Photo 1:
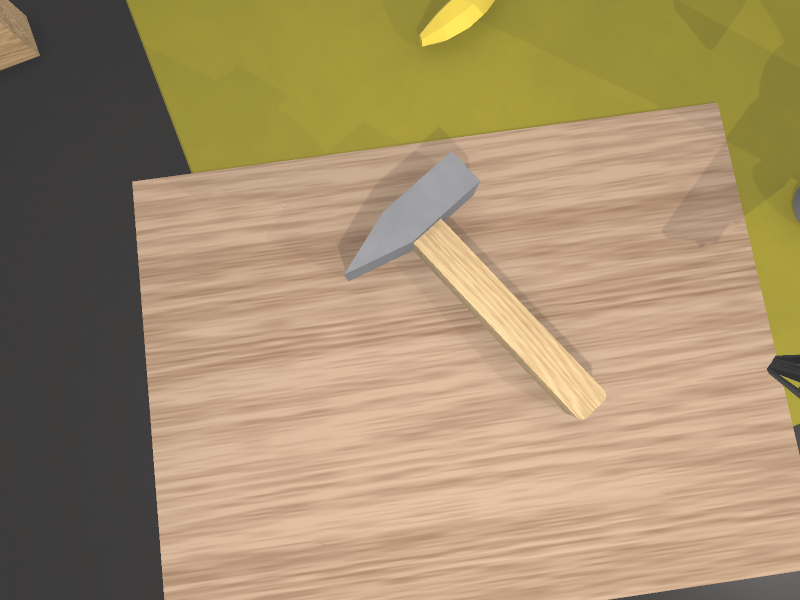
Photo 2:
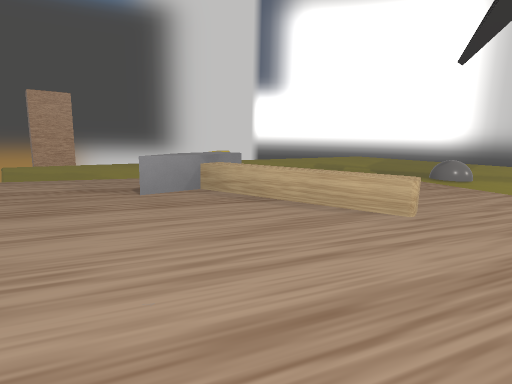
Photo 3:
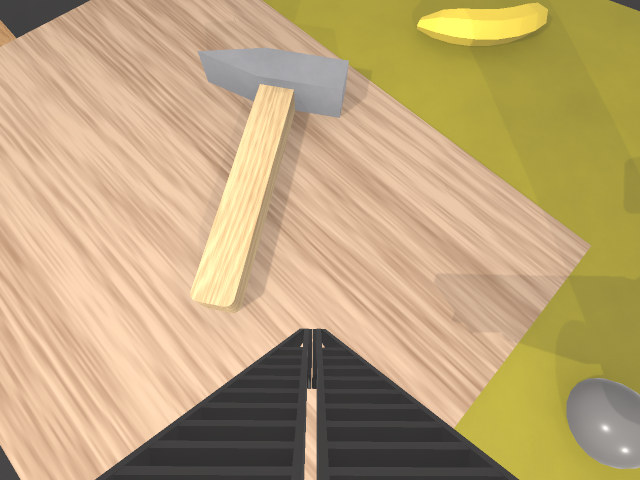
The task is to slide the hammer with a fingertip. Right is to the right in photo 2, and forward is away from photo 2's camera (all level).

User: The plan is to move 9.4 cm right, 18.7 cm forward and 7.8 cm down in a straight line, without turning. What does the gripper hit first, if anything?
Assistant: Nothing
